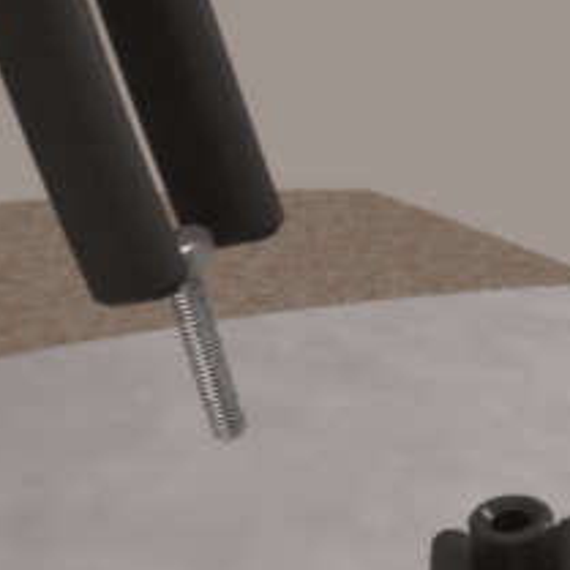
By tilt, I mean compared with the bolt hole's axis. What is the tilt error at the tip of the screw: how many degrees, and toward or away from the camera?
5.9° away from the camera

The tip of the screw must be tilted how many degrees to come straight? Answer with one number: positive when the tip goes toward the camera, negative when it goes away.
+5.9°

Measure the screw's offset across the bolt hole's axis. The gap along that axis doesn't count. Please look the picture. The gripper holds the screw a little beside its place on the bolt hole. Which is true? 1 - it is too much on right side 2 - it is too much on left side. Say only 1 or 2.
2

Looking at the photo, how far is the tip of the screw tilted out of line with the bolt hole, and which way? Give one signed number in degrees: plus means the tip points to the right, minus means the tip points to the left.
2.3°

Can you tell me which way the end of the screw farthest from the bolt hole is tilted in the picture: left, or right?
Left

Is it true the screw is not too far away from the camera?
No

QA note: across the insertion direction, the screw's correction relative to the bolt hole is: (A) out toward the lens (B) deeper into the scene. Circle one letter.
A

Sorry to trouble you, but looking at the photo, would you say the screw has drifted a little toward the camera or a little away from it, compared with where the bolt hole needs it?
away
